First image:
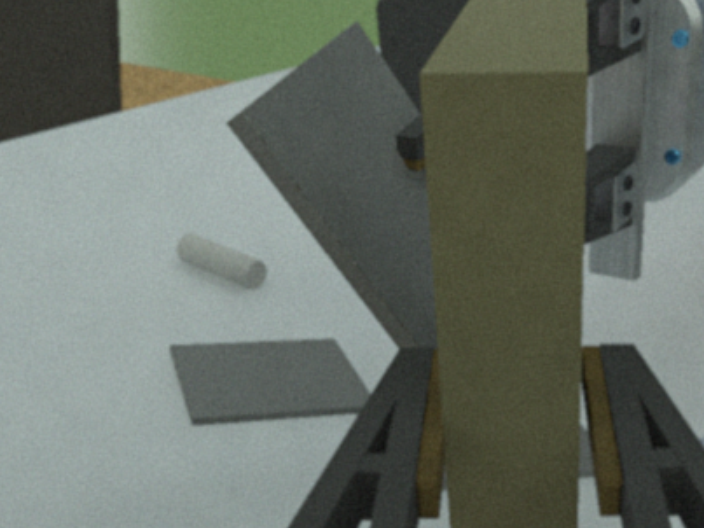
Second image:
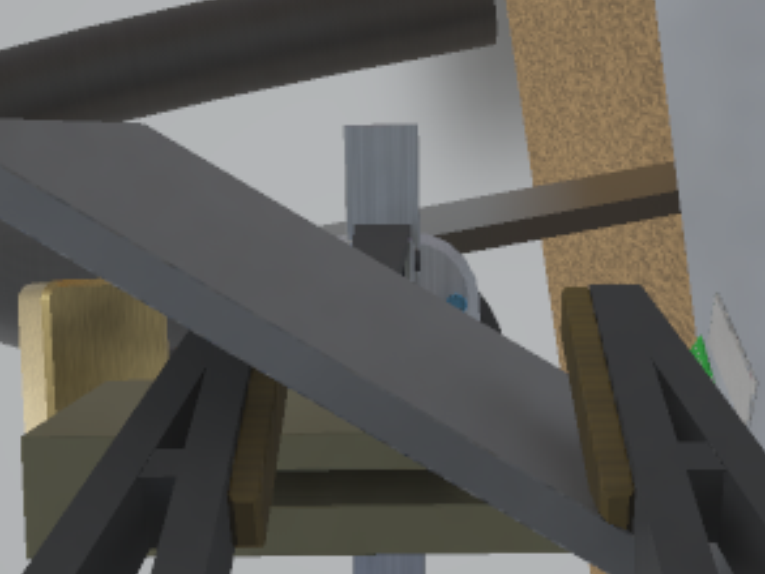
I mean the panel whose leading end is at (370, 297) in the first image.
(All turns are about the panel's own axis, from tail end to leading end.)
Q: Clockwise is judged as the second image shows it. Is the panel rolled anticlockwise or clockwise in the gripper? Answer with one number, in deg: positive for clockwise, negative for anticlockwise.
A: +31.6
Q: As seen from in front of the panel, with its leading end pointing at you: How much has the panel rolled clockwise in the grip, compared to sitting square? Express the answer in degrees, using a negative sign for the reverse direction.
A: -31.6
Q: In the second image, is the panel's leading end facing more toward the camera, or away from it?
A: Away
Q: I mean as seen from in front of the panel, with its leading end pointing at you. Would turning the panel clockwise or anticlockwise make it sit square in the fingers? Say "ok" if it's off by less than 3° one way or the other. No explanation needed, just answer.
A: Clockwise
